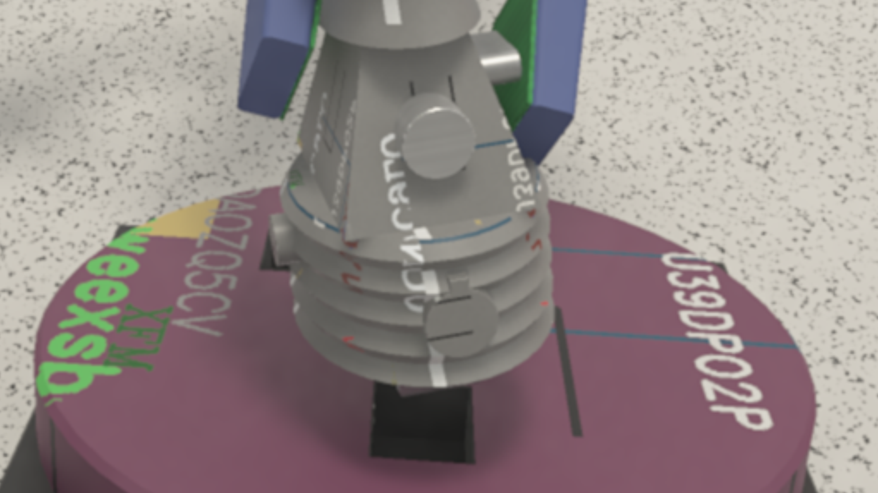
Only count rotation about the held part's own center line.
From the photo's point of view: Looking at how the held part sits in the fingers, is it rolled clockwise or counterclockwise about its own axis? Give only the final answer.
counterclockwise
